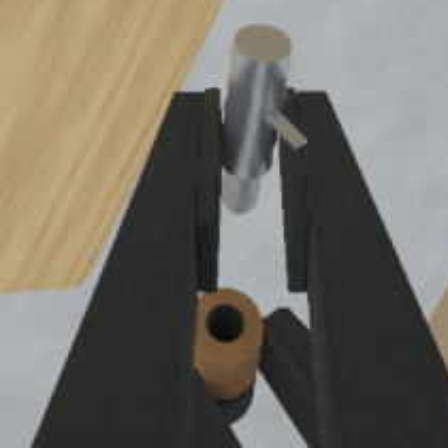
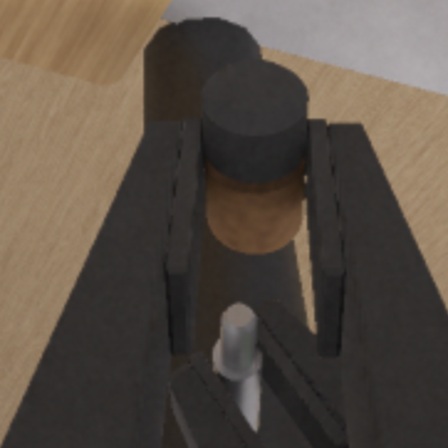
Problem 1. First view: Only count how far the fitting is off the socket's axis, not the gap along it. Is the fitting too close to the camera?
No.
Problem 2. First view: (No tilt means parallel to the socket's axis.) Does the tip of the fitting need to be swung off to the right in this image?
Yes.
